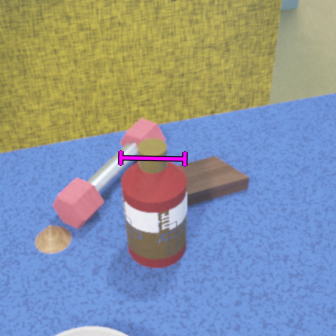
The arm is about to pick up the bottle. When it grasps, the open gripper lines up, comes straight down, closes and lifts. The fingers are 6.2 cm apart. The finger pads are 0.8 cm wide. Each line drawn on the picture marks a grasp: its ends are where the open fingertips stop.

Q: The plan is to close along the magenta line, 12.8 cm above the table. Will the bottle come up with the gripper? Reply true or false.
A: true
